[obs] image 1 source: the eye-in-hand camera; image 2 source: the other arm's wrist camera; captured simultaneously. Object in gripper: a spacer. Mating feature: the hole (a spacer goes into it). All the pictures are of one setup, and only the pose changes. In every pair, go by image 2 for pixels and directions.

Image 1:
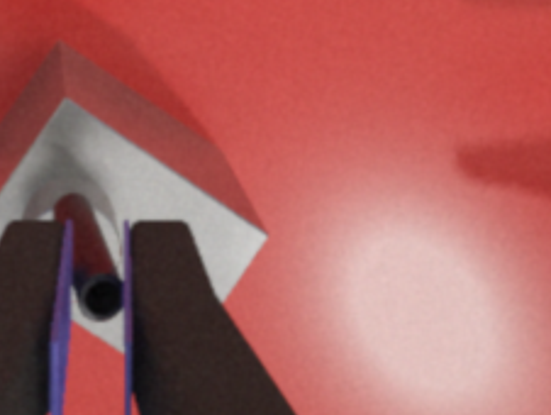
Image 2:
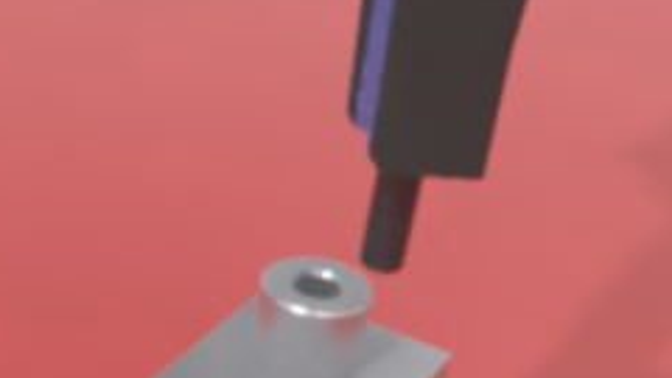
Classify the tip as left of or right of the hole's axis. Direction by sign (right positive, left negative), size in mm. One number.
9.7
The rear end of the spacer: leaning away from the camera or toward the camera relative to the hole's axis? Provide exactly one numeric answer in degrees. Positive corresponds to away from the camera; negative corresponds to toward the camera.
-6
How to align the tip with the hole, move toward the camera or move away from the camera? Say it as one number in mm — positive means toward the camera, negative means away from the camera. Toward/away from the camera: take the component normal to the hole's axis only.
2.5
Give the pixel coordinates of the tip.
[381, 260]
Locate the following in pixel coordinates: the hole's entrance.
[318, 284]
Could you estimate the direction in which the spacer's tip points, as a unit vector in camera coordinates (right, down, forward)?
[-0.08, 0.79, 0.60]
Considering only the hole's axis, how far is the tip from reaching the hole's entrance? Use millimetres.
5.2 mm

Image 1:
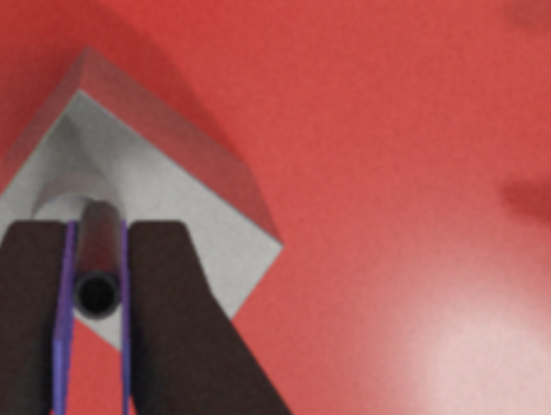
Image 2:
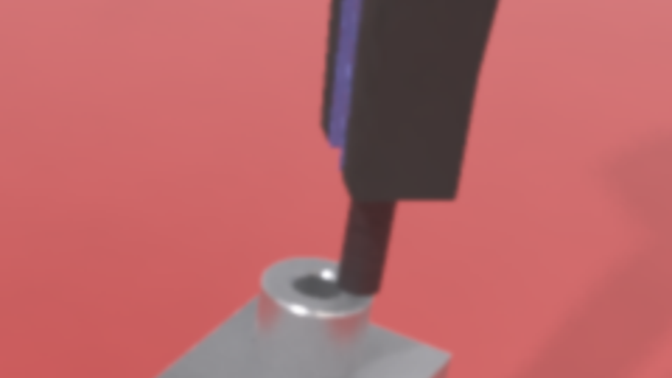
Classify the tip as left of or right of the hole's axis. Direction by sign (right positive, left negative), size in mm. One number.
6.6
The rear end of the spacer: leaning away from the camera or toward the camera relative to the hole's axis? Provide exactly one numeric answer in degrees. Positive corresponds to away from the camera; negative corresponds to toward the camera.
0
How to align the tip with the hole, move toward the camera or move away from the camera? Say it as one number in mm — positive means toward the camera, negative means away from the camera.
-3.0
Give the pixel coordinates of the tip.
[358, 285]
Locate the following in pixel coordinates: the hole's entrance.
[318, 284]
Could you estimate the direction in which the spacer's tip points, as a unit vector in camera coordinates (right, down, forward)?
[-0.08, 0.86, 0.51]
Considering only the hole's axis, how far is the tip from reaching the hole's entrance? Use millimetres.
2.9 mm

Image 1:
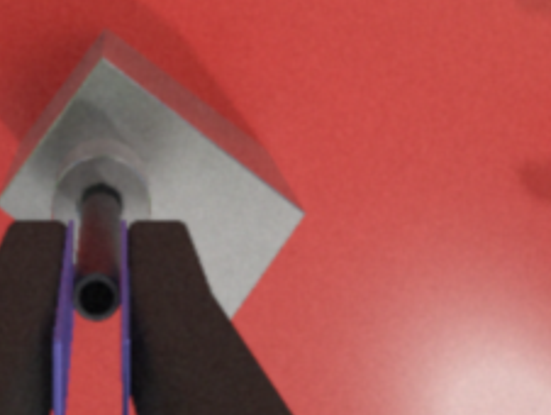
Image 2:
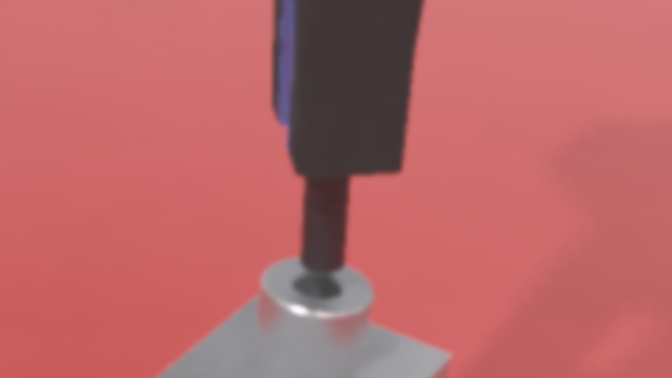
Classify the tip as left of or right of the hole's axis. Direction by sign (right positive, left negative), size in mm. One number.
0.1
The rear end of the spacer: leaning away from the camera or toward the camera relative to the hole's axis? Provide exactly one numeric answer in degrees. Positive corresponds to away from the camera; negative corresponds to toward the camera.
-1
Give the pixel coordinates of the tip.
[322, 261]
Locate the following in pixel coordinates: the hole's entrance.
[318, 284]
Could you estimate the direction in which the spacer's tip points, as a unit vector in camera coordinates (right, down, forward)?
[0.01, 0.86, 0.52]
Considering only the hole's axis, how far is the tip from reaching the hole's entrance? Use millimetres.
4.4 mm

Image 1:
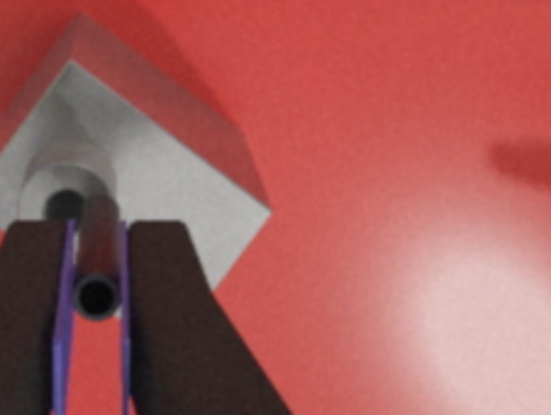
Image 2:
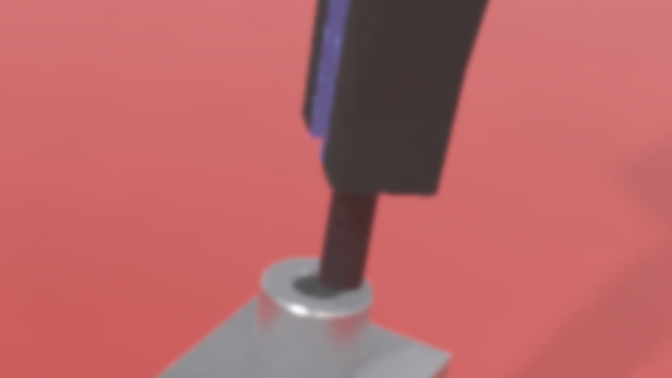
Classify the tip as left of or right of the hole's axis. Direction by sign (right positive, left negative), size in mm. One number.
3.4
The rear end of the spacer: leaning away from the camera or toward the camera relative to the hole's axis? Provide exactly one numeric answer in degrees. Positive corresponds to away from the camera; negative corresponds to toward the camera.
0
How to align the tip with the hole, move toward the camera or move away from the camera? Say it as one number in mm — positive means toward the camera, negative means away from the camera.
-5.8
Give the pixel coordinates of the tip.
[340, 280]
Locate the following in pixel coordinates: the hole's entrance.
[318, 284]
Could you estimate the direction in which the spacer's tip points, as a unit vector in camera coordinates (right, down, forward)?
[-0.08, 0.86, 0.51]
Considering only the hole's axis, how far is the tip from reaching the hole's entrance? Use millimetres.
4.8 mm
